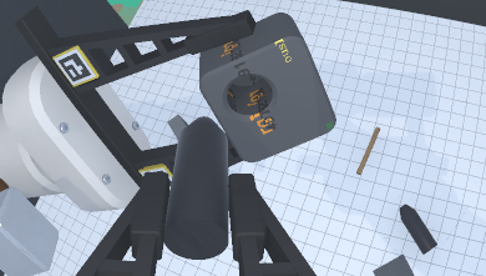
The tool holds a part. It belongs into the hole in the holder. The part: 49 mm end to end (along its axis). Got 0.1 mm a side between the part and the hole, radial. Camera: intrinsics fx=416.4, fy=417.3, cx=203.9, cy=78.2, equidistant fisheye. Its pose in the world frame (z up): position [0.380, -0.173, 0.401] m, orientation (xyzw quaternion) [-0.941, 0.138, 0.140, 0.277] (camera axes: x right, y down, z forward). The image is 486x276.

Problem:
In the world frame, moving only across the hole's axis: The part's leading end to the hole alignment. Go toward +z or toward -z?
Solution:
-z
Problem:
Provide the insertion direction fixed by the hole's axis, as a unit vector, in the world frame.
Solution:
[0.00, 0.88, -0.47]
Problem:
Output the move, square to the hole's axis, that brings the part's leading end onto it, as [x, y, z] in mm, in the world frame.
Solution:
[16.9, -0.5, -1.0]
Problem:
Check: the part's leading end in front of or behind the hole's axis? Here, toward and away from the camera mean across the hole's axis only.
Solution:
Behind
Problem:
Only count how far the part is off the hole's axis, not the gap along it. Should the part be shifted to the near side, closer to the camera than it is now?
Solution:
Yes
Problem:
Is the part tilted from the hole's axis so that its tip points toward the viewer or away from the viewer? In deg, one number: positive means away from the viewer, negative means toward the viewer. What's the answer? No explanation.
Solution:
1
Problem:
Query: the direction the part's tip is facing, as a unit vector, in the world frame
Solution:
[0.03, 0.87, -0.49]
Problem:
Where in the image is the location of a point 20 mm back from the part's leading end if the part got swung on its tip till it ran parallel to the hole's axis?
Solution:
x=204, y=164
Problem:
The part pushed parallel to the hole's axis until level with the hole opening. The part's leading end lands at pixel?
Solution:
x=204, y=111
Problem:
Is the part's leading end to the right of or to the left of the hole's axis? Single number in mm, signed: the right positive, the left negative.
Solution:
-17
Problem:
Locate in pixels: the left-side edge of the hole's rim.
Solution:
x=226, y=100
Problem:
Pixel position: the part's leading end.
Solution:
x=204, y=125
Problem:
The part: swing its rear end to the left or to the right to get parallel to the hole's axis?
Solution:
Right
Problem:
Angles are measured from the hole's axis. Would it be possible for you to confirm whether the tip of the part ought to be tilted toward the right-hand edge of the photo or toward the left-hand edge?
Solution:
It ought to be tilted toward the left-hand edge.
